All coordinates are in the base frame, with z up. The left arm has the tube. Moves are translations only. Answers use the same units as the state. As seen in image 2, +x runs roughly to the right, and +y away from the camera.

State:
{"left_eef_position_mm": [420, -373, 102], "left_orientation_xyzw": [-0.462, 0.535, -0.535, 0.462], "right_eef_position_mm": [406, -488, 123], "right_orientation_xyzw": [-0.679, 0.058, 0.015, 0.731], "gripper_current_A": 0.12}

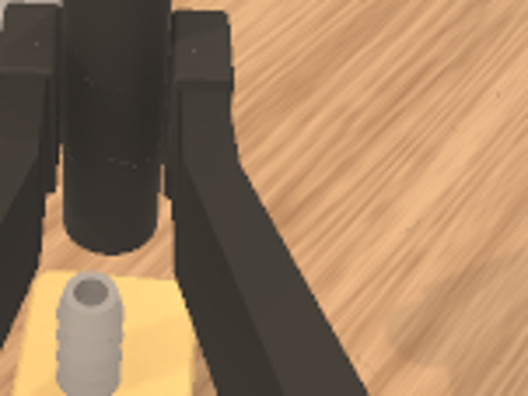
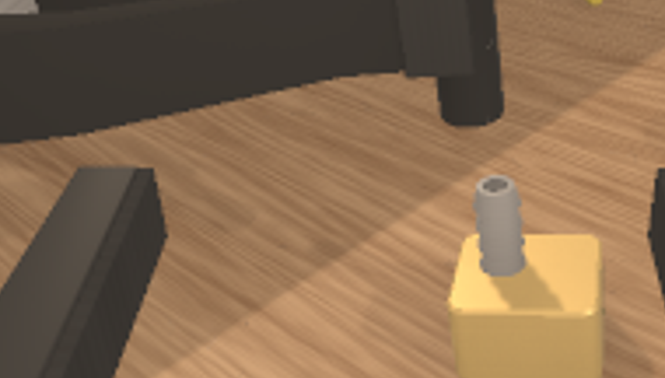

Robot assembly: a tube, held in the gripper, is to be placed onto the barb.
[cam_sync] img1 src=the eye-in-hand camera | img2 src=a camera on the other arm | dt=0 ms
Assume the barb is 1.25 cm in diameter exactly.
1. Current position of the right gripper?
[406, -488, 123]
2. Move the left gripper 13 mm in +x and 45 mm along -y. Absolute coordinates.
[433, -418, 102]
